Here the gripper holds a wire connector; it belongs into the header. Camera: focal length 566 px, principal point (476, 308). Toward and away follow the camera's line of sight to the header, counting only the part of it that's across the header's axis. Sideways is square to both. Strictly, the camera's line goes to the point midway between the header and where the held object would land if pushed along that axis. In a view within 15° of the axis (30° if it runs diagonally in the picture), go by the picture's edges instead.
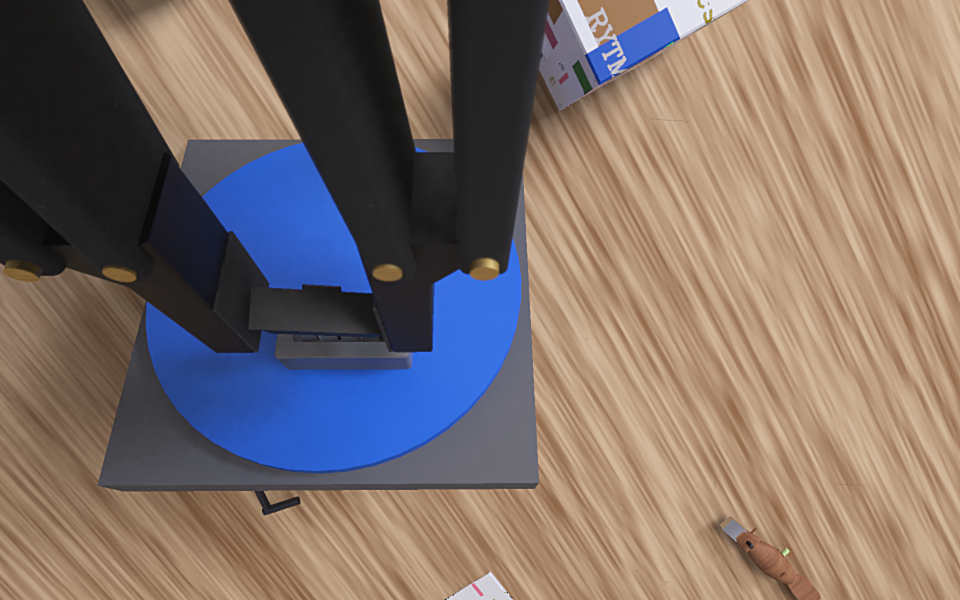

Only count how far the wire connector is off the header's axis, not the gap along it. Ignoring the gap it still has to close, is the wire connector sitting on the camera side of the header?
Yes

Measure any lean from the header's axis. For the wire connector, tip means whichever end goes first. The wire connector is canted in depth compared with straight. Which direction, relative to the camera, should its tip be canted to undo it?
Toward the camera

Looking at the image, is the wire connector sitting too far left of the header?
Yes

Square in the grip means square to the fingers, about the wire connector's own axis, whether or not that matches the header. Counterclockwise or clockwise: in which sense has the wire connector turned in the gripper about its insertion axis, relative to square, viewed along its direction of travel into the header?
Clockwise

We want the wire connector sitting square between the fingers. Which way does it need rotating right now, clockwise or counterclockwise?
It needs rotating counterclockwise, by 2°.
